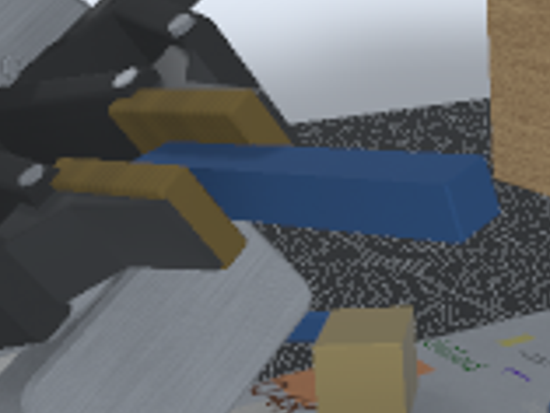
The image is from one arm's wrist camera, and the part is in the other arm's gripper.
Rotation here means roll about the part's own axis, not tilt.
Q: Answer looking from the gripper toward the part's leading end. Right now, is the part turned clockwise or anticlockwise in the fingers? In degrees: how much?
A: 19° anticlockwise
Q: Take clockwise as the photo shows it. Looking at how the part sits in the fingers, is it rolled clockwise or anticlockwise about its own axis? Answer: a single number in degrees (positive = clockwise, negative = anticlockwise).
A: +19
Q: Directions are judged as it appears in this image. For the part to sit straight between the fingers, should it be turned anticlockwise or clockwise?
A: Anticlockwise
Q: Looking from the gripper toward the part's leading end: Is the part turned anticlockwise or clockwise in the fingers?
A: Anticlockwise
